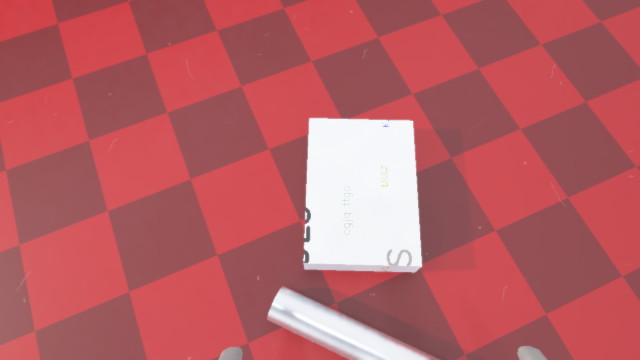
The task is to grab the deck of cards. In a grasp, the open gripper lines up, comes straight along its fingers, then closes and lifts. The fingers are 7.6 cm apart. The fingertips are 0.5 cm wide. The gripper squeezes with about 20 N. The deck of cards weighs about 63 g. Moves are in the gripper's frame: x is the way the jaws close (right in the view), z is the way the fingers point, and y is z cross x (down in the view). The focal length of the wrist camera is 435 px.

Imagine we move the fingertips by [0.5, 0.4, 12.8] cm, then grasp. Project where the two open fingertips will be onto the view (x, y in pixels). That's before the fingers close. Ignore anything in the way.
[288, 182] and [427, 182]

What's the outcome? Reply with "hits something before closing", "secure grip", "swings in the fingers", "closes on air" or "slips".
secure grip
